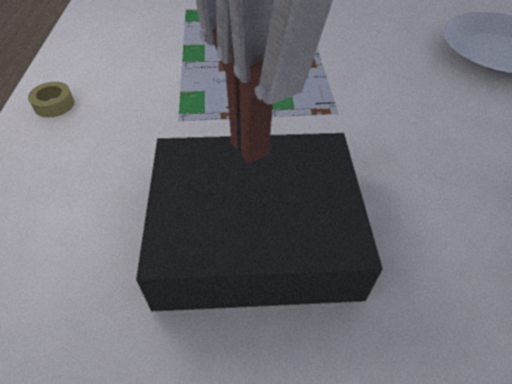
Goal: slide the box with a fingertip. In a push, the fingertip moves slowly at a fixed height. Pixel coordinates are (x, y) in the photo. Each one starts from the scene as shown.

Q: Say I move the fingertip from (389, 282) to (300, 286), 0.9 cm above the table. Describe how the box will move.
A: It slides, and turns clockwise by about 20° (seen from above).

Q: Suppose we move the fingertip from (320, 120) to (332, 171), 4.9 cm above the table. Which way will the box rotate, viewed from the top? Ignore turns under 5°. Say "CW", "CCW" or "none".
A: CW

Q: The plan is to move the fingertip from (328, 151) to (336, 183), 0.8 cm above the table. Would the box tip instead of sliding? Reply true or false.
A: false

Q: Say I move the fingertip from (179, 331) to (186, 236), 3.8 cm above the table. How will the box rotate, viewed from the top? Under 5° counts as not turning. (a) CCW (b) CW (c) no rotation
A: b

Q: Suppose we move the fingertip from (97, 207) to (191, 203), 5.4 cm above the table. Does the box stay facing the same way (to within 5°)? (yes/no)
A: yes

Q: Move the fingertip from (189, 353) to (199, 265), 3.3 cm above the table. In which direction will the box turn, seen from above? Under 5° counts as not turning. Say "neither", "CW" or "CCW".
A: CW
